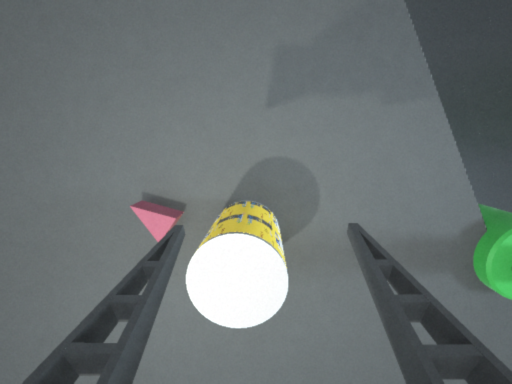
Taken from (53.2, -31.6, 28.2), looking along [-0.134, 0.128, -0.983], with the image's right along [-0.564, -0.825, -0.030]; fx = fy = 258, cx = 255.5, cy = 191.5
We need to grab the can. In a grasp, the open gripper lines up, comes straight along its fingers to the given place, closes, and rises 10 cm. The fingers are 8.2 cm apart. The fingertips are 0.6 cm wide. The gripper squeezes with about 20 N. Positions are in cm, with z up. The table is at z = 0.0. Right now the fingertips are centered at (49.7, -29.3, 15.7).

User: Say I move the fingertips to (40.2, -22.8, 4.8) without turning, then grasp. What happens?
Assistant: The fingers miss it, and close on air.

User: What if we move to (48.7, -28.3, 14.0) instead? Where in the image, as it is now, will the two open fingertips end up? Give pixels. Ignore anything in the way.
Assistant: (188, 242) and (330, 241)

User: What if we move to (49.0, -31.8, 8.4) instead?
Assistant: (244, 189) and (350, 187)
